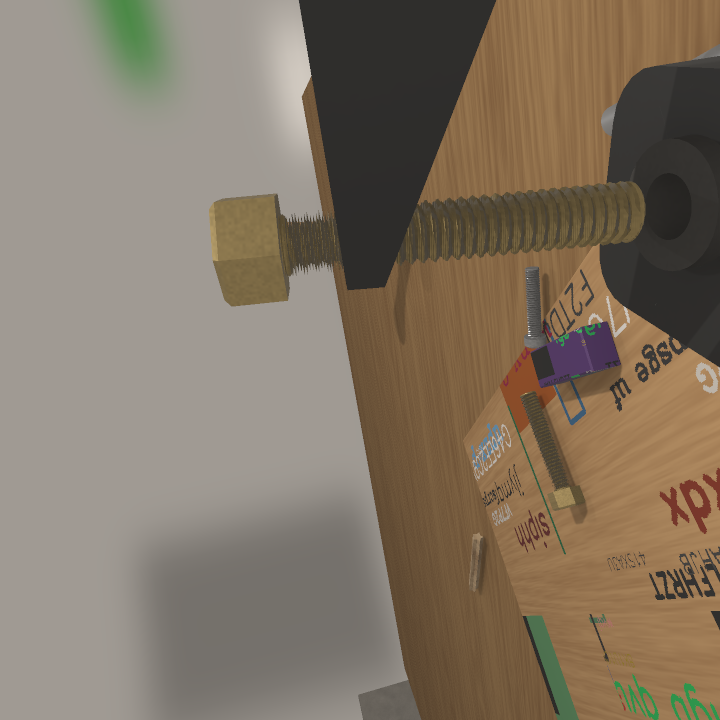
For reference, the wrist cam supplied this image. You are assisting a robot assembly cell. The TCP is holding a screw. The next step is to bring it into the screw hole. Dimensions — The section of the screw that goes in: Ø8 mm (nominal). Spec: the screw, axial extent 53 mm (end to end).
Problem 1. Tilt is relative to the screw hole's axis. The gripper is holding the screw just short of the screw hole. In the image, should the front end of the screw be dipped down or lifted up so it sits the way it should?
up
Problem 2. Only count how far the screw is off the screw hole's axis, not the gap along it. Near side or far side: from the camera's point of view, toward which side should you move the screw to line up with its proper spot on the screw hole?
Near side
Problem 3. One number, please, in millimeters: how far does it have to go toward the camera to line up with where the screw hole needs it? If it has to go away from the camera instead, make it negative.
+3 mm
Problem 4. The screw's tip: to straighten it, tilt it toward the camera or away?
Away, by 5.3°.
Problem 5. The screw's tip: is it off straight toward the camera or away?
Toward, by 5.3°.
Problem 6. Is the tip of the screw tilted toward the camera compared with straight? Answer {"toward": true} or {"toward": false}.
{"toward": true}
